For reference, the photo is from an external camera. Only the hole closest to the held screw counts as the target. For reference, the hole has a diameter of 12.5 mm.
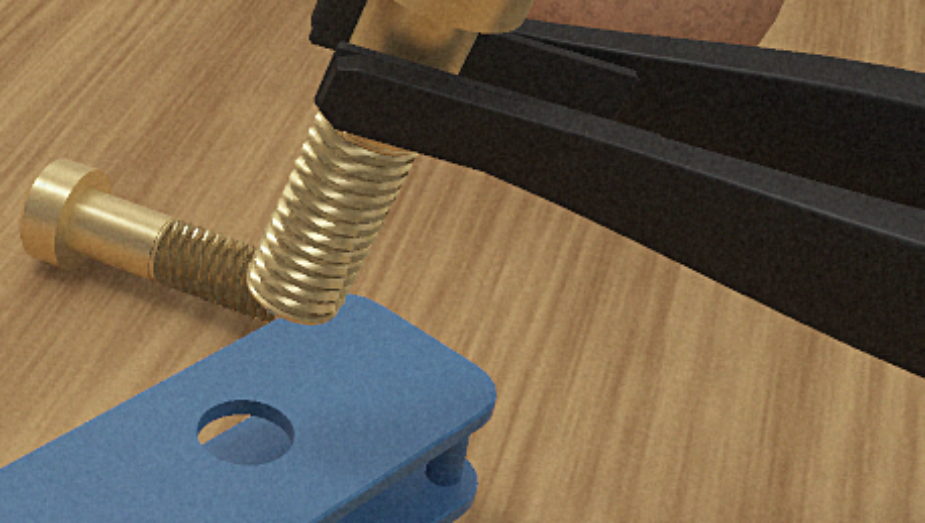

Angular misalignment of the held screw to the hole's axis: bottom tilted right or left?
Left
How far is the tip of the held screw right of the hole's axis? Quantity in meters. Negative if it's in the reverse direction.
0.004
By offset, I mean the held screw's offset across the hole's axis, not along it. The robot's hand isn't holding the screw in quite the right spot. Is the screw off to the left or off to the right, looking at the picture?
It's off to the right.
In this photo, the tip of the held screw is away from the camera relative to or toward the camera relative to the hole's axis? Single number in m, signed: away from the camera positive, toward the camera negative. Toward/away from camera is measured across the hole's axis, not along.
-0.002
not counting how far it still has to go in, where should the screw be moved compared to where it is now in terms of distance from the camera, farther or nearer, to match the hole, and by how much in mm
farther, 2 mm
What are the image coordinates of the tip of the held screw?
(291, 293)
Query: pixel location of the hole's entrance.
(245, 431)
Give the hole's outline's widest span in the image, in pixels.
98
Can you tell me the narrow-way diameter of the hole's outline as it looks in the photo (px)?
65
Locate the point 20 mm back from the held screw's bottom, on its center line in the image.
(356, 155)
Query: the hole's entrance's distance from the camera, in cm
20.0 cm
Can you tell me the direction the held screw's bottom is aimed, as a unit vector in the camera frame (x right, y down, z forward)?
[-0.29, 0.73, 0.62]
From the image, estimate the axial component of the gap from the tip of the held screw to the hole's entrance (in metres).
0.024
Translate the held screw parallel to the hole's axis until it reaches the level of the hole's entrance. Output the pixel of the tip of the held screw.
(276, 444)
